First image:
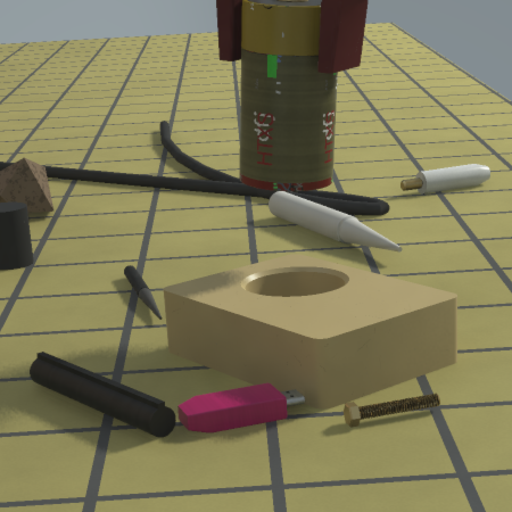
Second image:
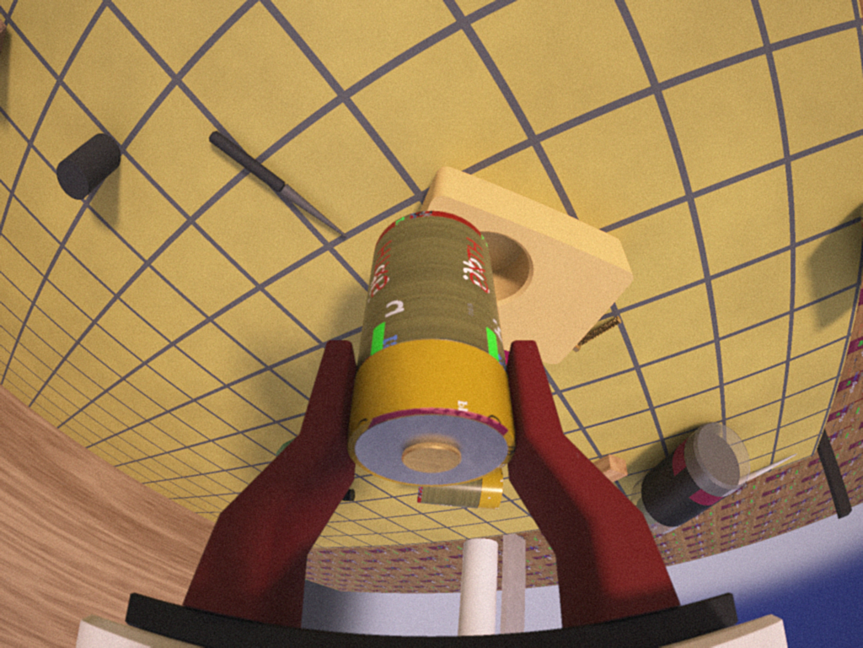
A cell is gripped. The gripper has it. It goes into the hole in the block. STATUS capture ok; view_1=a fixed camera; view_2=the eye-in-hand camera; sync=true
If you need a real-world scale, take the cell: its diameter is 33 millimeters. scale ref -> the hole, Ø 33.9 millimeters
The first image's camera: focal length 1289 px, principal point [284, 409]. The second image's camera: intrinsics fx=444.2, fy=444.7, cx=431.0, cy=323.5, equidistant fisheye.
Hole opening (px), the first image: [295, 281]
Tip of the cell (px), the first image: [286, 180]
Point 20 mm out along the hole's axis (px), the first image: [292, 222]
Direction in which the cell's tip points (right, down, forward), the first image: [-0.03, 0.92, 0.40]
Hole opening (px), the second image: [484, 272]
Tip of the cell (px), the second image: [431, 259]
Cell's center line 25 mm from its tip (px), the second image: [431, 321]
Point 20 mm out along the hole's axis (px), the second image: [484, 309]
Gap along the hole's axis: 27.8 mm
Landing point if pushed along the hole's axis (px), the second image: [438, 208]
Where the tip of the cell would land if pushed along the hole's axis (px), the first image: [289, 257]
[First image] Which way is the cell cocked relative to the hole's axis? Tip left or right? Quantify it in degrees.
Left, 4°
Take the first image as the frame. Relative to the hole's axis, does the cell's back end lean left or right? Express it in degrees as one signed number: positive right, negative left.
+4
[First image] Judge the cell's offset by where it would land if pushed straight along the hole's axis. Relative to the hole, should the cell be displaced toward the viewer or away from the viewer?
Toward the viewer
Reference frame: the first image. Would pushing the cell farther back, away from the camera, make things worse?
Yes
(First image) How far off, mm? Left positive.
1.4 mm
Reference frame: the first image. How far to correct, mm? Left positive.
-1.4 mm
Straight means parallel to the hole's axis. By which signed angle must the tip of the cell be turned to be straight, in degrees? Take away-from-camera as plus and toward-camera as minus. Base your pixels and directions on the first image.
-2°
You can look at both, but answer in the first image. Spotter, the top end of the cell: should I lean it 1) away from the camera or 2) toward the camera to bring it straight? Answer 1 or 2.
1
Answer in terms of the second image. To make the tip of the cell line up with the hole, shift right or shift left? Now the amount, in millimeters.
Right, 17.3 mm
